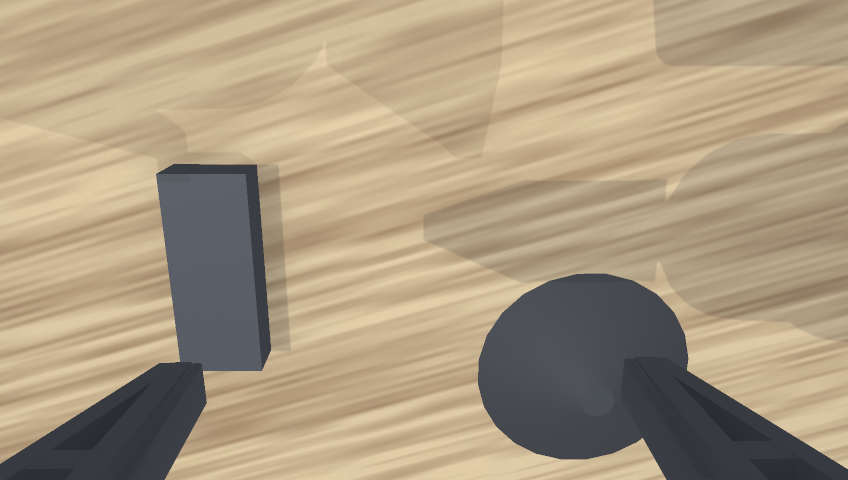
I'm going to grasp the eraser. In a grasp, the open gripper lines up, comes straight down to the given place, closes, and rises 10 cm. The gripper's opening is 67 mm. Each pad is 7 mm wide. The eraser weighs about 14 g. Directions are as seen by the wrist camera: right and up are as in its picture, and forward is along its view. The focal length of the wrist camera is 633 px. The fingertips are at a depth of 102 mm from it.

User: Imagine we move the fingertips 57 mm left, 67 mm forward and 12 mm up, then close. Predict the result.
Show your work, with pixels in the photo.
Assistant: Open fingertips: (78, 278) and (330, 276)
Their height above the table: 18 mm
Way in: clear.
Between the pads: nothing. They close 5 mm short of it.
Answer: The fingers miss it, and close on air.
